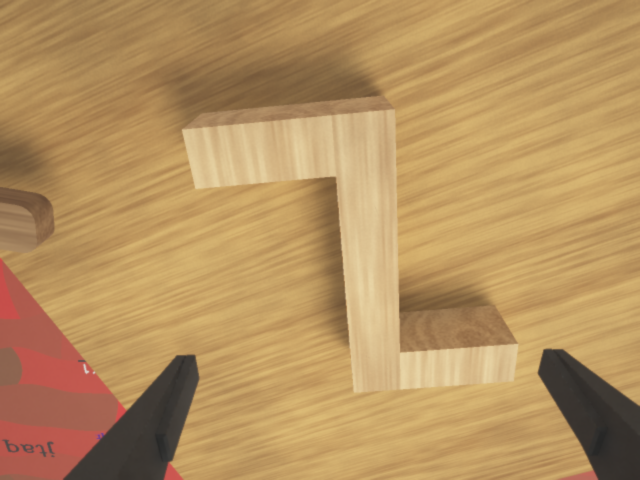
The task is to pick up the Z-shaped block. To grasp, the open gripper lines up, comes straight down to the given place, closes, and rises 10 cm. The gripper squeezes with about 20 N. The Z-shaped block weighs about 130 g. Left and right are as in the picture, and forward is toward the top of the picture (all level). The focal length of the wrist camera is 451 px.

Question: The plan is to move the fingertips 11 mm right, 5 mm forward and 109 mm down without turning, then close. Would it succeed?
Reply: Yes.

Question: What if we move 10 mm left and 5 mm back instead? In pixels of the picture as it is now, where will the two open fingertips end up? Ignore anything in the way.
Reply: (159, 382) and (493, 377)

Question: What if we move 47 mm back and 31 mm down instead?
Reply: (236, 409) and (469, 405)

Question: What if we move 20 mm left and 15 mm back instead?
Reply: (124, 413) and (444, 408)

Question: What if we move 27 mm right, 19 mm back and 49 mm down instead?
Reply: (315, 309) and (542, 305)

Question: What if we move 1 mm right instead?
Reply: (201, 365) and (542, 360)
